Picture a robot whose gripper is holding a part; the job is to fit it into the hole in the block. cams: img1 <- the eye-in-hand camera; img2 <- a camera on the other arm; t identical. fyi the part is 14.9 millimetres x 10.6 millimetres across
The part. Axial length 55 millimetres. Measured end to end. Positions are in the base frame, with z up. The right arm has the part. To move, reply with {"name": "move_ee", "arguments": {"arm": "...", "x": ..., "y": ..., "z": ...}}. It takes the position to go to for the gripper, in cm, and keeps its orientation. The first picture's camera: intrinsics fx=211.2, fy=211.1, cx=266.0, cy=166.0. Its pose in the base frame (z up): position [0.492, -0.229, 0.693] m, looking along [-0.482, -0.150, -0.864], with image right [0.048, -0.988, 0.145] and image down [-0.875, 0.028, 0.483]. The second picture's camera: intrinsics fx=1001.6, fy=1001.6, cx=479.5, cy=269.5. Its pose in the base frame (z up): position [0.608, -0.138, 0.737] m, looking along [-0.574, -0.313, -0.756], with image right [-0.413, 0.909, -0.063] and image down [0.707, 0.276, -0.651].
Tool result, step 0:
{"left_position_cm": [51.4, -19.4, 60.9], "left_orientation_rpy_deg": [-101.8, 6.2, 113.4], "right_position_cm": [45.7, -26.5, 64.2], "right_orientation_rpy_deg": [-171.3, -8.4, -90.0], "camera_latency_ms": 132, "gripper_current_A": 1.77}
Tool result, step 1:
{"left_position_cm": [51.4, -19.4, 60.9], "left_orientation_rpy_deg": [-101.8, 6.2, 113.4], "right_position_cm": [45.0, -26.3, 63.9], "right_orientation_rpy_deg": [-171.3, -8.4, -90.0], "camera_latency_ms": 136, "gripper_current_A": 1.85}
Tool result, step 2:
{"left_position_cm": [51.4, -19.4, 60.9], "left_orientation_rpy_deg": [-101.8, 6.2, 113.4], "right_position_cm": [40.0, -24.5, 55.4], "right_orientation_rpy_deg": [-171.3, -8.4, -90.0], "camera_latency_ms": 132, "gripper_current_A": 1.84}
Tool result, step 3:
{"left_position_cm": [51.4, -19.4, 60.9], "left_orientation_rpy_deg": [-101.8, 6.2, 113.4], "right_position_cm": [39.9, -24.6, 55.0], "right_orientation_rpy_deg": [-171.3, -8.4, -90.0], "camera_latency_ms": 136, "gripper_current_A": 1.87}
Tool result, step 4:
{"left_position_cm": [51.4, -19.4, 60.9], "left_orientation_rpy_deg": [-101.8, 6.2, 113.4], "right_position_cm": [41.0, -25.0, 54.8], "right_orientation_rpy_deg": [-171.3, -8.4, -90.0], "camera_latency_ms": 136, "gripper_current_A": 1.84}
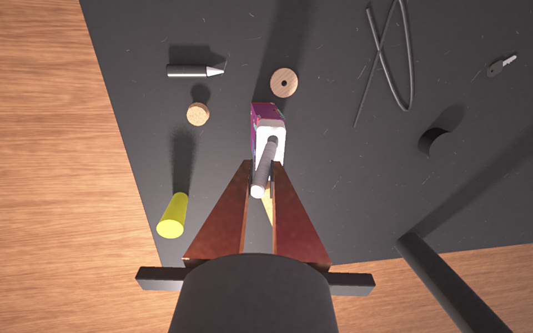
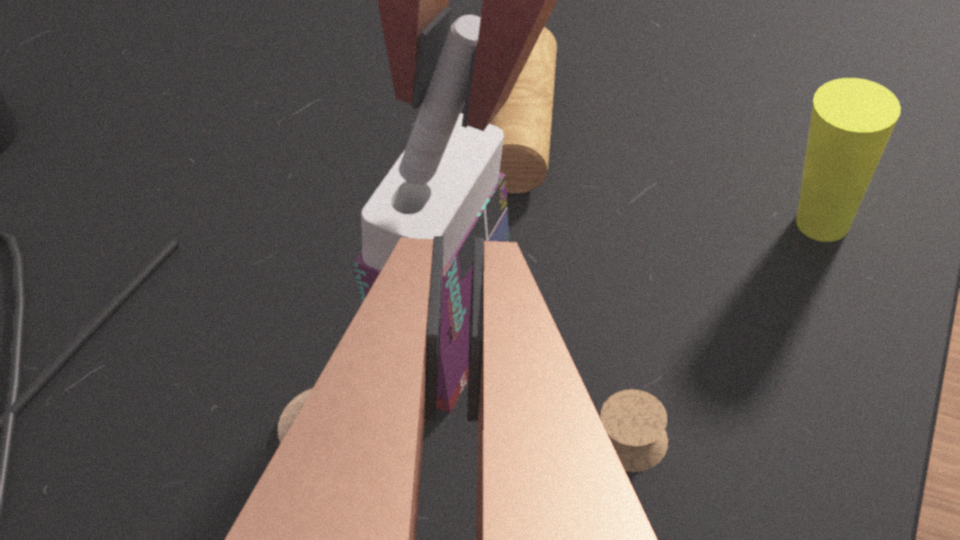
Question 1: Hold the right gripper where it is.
{"name": "move_ee", "arguments": {"arm": "right", "x": 41.0, "y": -25.0, "z": 54.8}}
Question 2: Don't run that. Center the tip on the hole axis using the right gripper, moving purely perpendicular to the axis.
{"name": "move_ee", "arguments": {"arm": "right", "x": 41.0, "y": -25.2, "z": 54.8}}
